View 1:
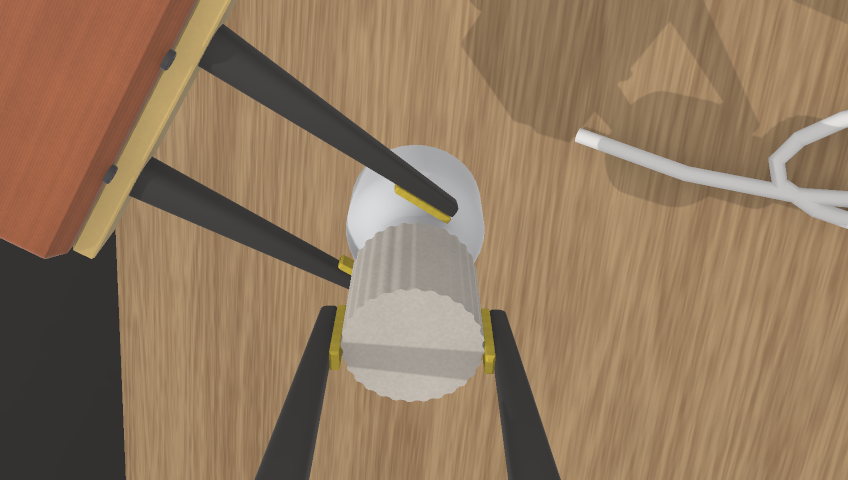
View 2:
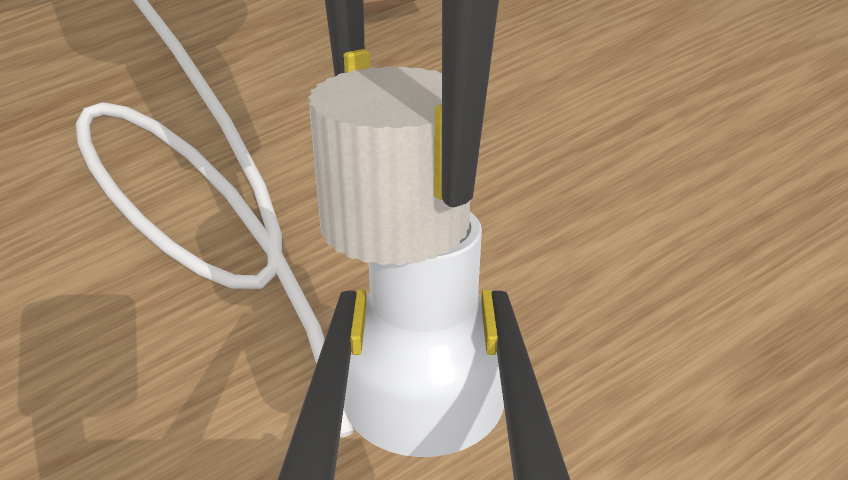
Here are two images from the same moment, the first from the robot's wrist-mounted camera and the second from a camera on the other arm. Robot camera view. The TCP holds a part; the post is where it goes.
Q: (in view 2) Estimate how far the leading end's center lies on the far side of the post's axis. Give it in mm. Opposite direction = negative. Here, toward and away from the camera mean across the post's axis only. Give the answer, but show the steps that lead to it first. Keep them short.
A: View 2: leading end at (394, 222), post at (424, 225)
View 1: leading end at (414, 276), post at (413, 293)
Let g be the gap along the axis, d the offset away from view 2's camera, and s the offset to the right in view 2
s ≈ -6.2 mm
In view 2 it looks 0.7 mm out along the axis: 0.85 g + 0.53 d + 0.01 s = 0.7
In view 1 it looks 0.1 mm across the axis (right is positive): 0.85 d - 0.52 s = 0.1
Solving: g = 3.2 mm, d = -3.7 mm
So: -3.7
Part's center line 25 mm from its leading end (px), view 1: (412, 339)
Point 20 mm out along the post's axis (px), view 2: (424, 140)
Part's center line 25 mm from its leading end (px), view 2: (392, 108)
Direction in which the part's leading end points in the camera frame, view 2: [0.00, 0.84, 0.54]
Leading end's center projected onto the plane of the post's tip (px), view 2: (395, 235)
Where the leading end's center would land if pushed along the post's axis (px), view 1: (414, 269)
